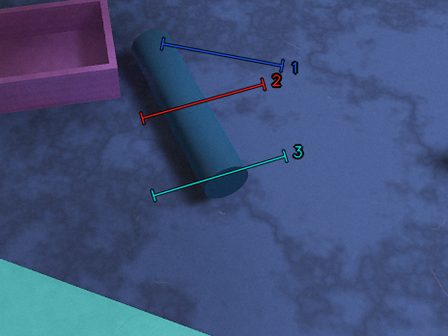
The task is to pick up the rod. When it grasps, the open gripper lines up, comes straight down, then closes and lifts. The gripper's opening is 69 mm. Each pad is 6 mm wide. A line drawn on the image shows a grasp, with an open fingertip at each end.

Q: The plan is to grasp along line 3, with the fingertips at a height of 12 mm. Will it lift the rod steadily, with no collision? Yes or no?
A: Yes
